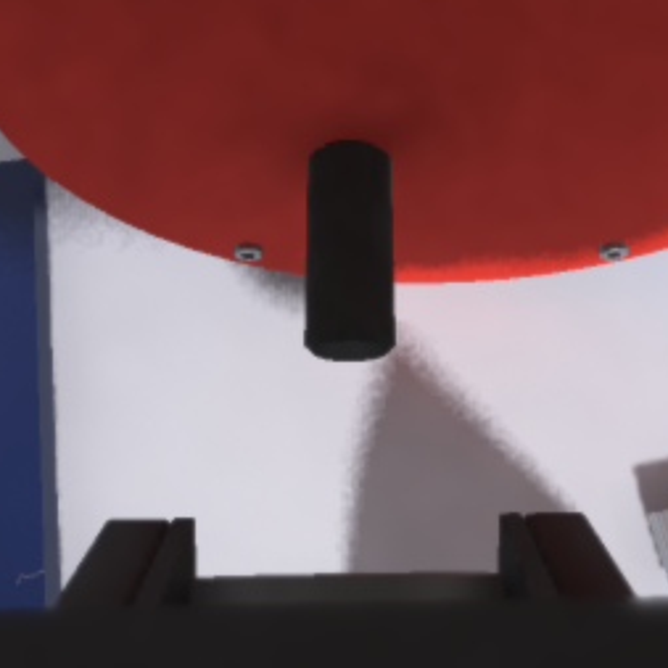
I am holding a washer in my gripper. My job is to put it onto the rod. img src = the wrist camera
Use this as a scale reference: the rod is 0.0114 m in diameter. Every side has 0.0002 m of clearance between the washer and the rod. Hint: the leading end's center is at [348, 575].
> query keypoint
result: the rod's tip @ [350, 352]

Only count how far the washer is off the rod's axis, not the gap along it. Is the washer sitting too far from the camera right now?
No

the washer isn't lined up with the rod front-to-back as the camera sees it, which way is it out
forward, toward the camera

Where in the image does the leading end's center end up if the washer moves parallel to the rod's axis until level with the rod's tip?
[348, 339]
